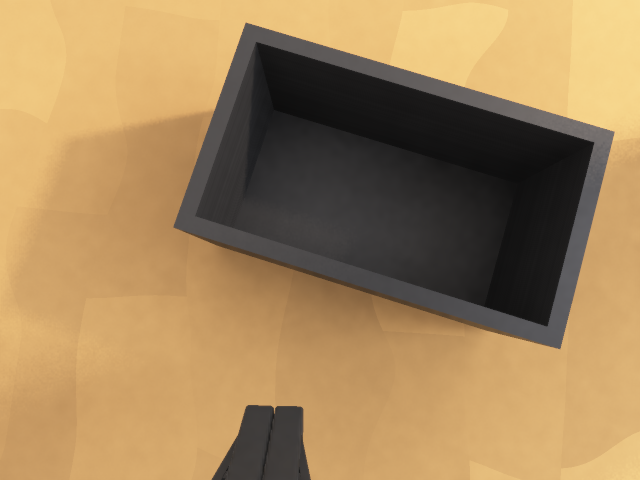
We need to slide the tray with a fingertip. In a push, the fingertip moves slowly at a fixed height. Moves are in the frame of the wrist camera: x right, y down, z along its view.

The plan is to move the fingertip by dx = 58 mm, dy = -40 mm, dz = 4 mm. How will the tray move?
It slides, and turns counterclockwise by about 25° (seen from above).
